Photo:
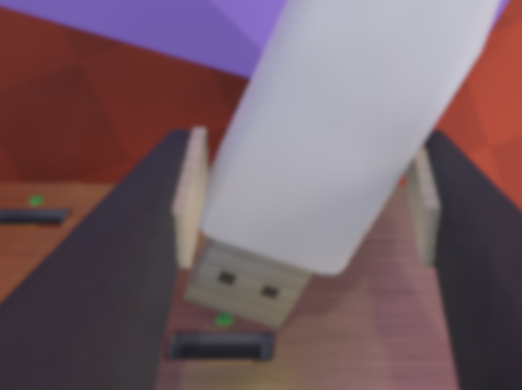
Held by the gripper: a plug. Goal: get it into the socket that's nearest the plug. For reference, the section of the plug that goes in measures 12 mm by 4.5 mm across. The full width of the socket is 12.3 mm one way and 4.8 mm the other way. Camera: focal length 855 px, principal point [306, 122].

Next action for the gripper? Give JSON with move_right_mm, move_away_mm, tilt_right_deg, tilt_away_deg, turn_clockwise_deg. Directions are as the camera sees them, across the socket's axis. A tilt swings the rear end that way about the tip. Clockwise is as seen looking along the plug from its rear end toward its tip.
{"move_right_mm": -1.9, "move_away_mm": -1.1, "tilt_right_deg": -21, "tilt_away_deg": 16, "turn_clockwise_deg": 1}

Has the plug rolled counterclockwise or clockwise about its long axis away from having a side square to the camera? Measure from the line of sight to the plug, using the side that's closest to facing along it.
counterclockwise

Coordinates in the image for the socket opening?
[220, 346]

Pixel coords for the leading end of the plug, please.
[233, 301]

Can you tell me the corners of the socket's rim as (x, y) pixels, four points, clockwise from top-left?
[172, 333], [271, 334], [270, 359], [166, 358]

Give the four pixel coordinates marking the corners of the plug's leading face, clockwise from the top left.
[189, 272], [281, 302], [279, 330], [183, 300]

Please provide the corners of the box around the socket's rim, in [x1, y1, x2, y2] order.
[166, 333, 271, 359]

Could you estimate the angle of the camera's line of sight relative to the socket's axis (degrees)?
52 deg

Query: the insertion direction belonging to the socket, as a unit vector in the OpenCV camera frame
[0.00, 0.92, 0.40]

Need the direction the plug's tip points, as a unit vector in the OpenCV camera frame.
[-0.38, 0.74, 0.55]

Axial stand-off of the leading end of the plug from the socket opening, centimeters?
0.56 cm

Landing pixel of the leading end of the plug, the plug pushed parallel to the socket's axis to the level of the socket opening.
[235, 339]
